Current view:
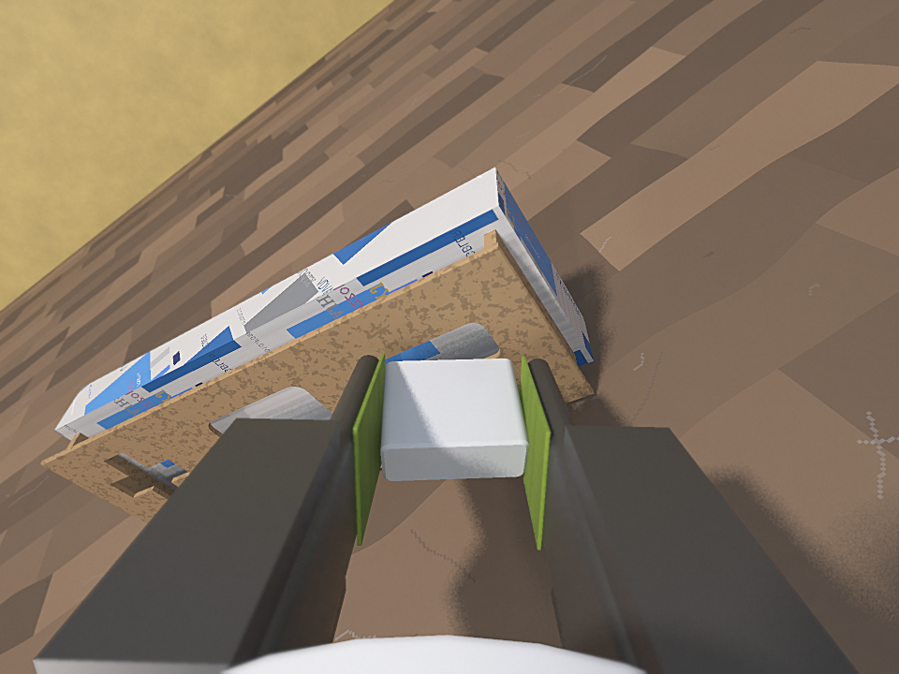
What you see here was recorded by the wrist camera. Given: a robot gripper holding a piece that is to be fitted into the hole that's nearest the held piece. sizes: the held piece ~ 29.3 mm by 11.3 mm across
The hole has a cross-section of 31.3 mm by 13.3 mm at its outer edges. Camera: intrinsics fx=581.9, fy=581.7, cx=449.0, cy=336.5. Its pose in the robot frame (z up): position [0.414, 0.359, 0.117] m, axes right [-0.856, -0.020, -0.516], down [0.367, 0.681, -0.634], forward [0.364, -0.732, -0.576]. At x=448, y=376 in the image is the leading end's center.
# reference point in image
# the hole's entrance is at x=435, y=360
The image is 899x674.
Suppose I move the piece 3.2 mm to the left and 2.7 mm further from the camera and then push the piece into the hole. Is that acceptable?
No. Tilt the piece's back end 3.9 degrees to the left and 4.5 degrees further from the camera, pivoting on its leading end. Roll it 31.7 degrees anticlockwise, as seen from its back end. Then make that move, and slide it straight in.

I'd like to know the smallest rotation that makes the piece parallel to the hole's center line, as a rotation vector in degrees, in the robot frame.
[-2, 0, -6]

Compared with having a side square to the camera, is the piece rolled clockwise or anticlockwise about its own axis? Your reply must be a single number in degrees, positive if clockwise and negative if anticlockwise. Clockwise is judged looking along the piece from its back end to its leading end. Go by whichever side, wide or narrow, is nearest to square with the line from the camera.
3.6

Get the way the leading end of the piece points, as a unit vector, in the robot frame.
[0.10, -0.99, -0.03]

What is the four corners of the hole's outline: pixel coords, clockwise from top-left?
x=368, y=366, x=478, y=319, x=504, y=354, x=398, y=397

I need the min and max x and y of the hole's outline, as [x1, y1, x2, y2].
[368, 319, 504, 397]

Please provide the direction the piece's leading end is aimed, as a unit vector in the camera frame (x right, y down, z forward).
[-0.05, -0.62, 0.78]

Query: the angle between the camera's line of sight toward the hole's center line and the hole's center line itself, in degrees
45.3

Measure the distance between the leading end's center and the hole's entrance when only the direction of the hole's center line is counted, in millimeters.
7.6

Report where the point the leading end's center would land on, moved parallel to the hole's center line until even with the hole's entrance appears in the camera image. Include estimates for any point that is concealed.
x=449, y=353

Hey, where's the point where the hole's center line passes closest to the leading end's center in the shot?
x=434, y=383
